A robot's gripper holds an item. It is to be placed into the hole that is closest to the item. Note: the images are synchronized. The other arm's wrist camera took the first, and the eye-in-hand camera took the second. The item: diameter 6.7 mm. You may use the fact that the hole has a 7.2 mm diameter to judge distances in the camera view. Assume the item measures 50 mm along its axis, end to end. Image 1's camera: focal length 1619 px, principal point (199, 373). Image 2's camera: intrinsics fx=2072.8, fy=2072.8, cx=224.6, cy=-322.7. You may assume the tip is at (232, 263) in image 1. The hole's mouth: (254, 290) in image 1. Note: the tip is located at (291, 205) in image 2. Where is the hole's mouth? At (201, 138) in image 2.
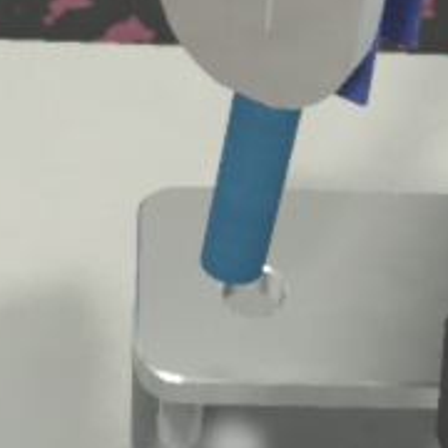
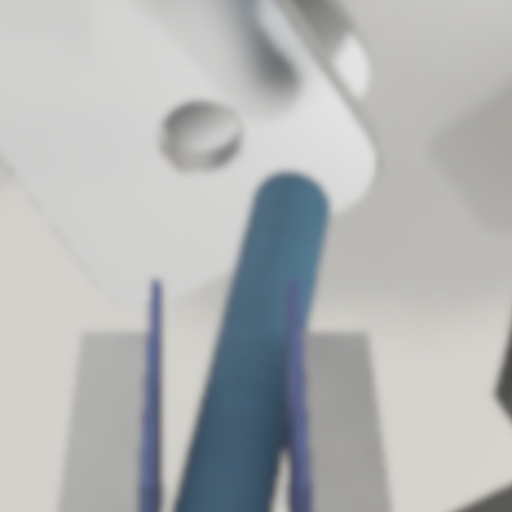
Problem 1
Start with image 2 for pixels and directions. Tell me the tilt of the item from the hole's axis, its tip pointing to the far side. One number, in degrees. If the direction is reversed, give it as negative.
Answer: +1
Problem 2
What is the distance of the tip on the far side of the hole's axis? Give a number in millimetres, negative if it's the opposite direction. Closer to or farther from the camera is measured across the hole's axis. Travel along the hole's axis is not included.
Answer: -0.4
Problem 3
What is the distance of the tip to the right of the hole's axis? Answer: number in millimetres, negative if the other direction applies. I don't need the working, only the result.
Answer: +7.6
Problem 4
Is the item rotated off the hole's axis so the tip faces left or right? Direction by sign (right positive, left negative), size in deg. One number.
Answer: +8
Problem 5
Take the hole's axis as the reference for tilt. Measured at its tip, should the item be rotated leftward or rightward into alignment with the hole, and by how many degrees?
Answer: Leftward, 8°
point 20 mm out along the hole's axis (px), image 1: (271, 160)
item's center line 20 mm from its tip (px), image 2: (259, 347)
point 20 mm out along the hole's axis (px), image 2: (198, 267)
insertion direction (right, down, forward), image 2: [0.00, -0.30, 0.95]
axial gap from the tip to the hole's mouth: 11.8 mm
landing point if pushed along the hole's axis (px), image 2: (287, 133)
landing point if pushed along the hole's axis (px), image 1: (223, 336)
